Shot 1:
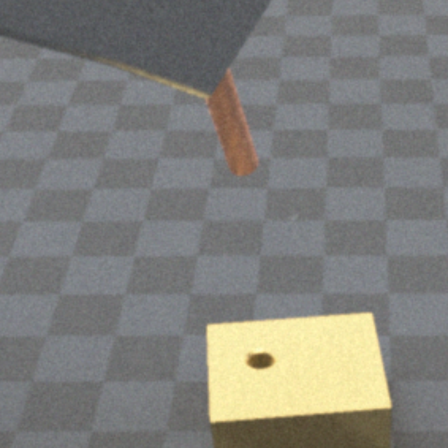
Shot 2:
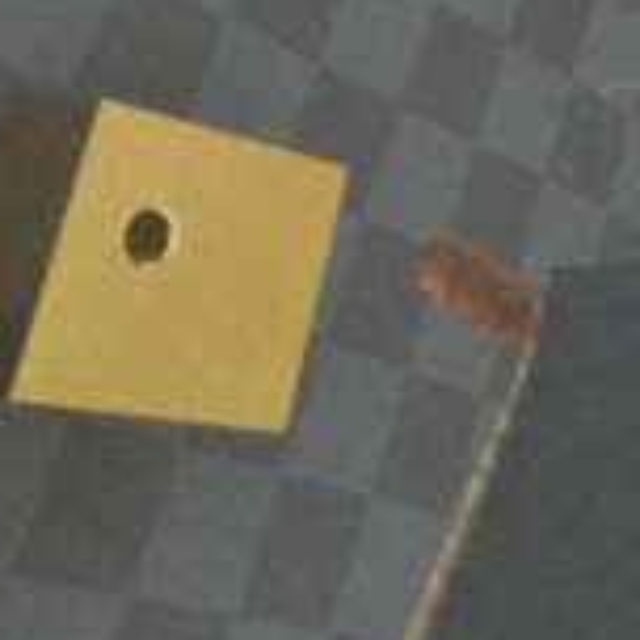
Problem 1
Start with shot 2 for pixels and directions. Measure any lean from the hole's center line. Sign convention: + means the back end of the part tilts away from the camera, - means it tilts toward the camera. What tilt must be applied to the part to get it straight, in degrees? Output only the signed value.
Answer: +12
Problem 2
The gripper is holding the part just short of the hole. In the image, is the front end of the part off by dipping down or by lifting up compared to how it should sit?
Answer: up
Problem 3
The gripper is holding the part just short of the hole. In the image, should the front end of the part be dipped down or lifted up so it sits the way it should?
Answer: down
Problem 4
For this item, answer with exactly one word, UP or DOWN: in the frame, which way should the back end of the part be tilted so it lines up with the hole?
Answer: UP
